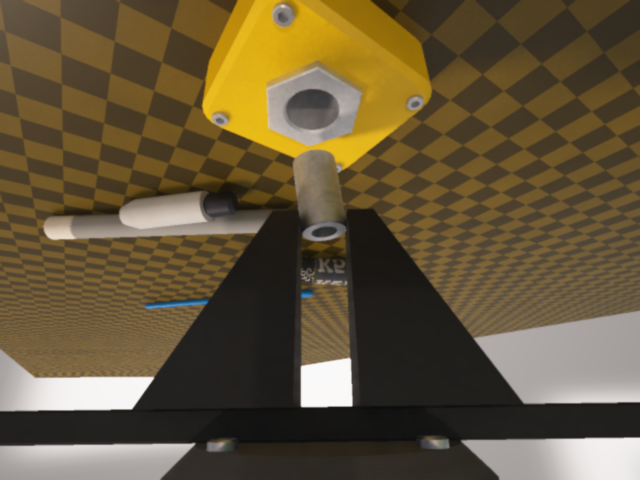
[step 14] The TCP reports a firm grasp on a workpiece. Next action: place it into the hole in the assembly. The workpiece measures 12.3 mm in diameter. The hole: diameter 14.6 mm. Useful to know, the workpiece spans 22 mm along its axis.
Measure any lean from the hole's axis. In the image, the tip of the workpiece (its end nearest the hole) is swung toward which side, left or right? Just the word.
left
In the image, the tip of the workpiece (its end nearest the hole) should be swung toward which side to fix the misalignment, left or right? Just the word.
right
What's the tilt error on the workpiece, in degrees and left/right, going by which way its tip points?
5.6° left
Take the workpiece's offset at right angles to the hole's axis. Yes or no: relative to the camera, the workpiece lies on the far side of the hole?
Yes
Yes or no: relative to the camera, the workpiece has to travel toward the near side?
Yes
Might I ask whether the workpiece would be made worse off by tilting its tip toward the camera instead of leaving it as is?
Yes
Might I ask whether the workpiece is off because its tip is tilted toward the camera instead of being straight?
Yes
